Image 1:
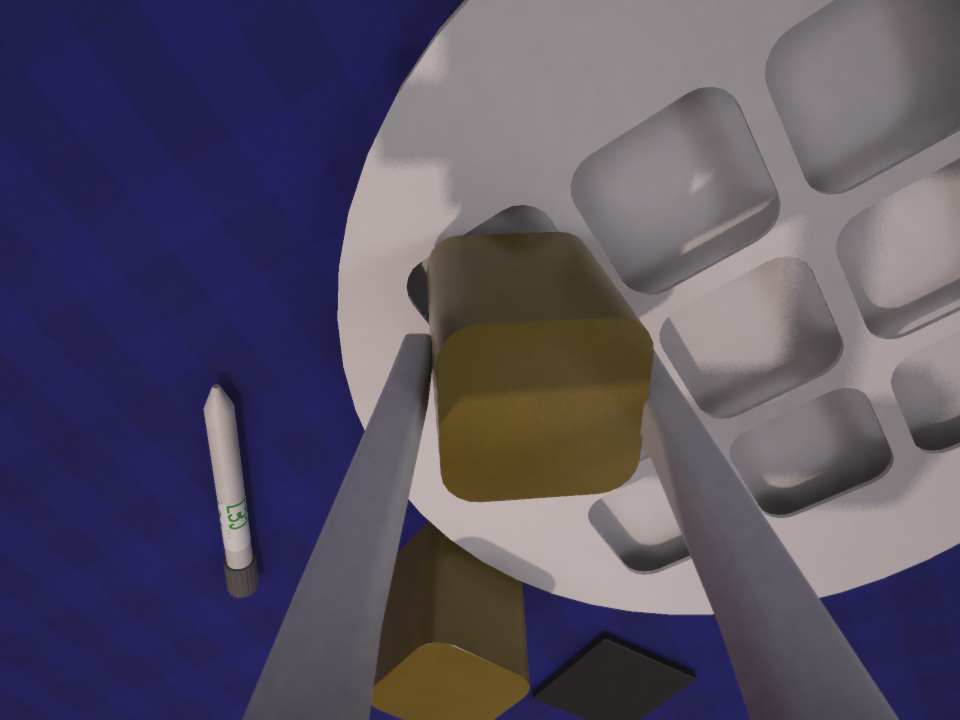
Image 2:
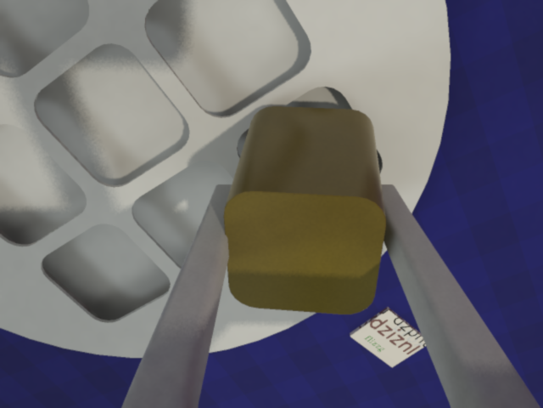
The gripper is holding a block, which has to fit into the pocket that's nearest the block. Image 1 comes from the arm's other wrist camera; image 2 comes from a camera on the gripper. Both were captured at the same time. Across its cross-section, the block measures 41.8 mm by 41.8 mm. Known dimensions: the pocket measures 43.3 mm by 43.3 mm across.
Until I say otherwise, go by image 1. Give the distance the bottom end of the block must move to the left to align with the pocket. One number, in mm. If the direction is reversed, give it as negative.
0
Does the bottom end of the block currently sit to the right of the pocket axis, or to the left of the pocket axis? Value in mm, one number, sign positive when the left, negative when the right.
0
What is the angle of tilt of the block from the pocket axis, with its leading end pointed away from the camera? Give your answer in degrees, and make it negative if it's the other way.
3
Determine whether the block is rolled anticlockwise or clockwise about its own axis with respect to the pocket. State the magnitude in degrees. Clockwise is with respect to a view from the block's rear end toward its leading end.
clockwise, 34 deg
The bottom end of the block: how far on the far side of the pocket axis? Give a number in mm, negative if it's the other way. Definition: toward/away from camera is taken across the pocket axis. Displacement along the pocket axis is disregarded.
1
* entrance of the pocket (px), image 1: x=505, y=299
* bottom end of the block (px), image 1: x=508, y=309
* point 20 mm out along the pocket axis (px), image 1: x=509, y=337
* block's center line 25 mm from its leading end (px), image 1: x=523, y=354
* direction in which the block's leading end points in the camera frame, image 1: [-0.10, -0.48, 0.87]
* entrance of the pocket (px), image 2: x=310, y=157
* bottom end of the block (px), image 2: x=309, y=162
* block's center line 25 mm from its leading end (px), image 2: x=306, y=202
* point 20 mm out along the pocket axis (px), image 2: x=313, y=184
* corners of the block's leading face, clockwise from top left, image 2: x=249, y=104, x=376, y=109, x=363, y=213, x=252, y=207
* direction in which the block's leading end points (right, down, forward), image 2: [0.10, -0.57, 0.81]
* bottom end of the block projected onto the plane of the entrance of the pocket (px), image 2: x=309, y=156
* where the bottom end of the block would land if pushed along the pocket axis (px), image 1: x=507, y=301
